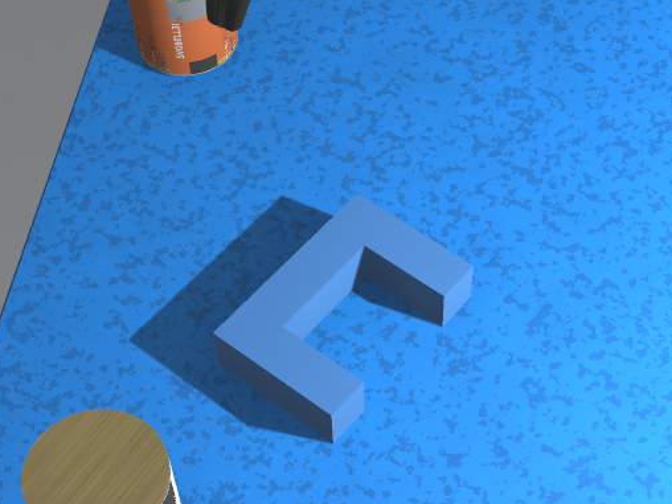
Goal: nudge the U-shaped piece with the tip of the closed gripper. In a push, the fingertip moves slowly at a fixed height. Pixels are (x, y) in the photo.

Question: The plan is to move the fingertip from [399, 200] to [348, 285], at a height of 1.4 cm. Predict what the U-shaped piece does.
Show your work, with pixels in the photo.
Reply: In the photo, it goes mostly down.
The center of mass is at [334, 306].
The push's line passes through the center of mass.
Pushing down, through the center of mass, slides it with almost no turn.
Answer: It slides along with almost no turn.
